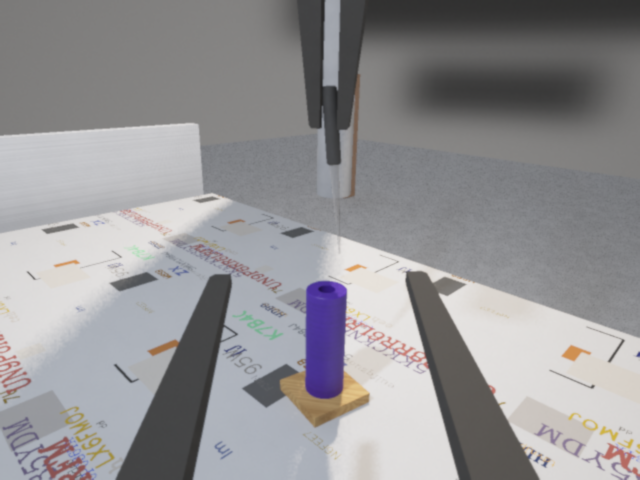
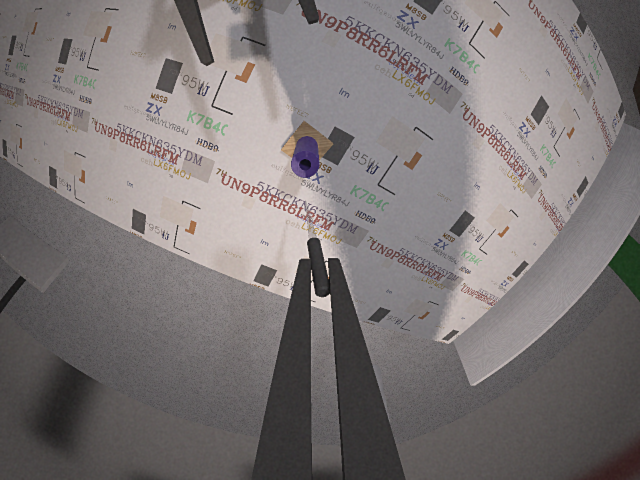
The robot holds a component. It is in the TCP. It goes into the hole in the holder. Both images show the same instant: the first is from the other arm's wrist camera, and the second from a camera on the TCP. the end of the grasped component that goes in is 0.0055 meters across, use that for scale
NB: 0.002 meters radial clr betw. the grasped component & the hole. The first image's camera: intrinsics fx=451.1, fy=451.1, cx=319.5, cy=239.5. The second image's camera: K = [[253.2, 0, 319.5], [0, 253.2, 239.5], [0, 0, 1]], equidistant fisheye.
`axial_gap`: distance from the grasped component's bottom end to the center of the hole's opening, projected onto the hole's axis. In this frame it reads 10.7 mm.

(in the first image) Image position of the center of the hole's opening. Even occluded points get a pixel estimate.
(326, 289)
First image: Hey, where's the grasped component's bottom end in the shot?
(339, 253)
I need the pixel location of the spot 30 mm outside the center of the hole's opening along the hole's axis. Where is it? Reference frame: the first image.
(328, 237)
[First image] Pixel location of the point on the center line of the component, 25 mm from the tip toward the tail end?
(337, 212)
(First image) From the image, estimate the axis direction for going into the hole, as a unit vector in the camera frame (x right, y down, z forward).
[-0.02, 0.94, 0.34]
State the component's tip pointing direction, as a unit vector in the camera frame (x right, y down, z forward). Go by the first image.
[0.07, 0.97, 0.25]
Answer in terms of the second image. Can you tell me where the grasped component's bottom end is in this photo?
(305, 201)
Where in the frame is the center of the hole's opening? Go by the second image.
(305, 164)
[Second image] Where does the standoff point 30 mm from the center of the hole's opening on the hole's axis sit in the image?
(303, 177)
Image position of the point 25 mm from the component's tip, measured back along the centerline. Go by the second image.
(308, 217)
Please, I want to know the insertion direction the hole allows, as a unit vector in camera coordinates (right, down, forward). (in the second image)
[-0.03, -0.56, 0.83]
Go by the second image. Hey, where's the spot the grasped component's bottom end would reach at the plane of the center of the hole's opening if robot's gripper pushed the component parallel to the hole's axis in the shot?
(305, 195)
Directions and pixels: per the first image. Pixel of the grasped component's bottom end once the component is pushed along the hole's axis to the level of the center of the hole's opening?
(339, 270)
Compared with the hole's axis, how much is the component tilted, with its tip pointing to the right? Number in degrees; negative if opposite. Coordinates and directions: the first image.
+5
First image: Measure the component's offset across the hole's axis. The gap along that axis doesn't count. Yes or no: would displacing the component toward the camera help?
Yes
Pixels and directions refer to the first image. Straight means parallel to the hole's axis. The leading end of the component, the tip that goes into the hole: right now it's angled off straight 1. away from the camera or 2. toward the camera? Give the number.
2
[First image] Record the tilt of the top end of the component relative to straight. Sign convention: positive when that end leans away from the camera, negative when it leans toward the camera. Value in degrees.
6°
